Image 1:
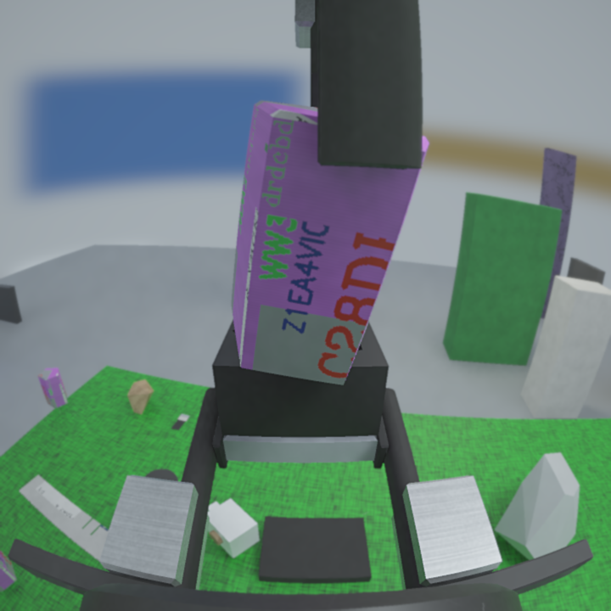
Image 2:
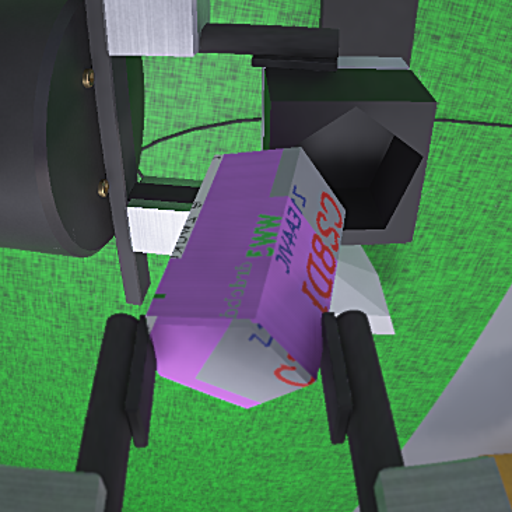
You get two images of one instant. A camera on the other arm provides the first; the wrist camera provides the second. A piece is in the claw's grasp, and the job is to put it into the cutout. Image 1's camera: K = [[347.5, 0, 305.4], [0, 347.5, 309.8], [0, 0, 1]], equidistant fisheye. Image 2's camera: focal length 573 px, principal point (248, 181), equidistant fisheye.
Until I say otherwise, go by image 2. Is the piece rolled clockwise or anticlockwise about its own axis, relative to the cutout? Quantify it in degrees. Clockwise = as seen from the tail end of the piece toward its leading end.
20 deg clockwise
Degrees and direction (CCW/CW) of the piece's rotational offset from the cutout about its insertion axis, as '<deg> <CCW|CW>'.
20 CW
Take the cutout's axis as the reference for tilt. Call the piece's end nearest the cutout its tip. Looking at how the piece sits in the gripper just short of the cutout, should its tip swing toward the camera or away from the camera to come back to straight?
Its tip should swing 6° away from the camera.
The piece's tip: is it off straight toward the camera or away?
Toward, by 6°.
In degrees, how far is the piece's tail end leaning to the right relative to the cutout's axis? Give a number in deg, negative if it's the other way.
-17
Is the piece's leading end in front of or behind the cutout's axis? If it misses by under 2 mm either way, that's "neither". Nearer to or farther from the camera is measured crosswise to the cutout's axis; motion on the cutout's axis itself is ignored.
In front
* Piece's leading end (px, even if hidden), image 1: (296, 334)
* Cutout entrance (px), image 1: (300, 331)
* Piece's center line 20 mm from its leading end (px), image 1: (315, 250)
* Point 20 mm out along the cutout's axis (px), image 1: (300, 258)
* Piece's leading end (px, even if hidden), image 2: (273, 195)
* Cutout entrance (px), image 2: (348, 178)
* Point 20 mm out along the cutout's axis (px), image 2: (366, 228)
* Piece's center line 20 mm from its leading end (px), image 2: (253, 263)
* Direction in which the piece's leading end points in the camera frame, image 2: [0.23, -0.65, 0.73]
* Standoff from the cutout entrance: 0.76 cm
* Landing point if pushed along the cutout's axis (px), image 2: (271, 177)
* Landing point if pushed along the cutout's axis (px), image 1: (296, 365)
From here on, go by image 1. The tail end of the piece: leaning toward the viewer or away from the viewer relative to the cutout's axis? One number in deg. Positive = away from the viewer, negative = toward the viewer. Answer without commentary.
-16
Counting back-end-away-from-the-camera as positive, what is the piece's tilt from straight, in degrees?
-16 degrees
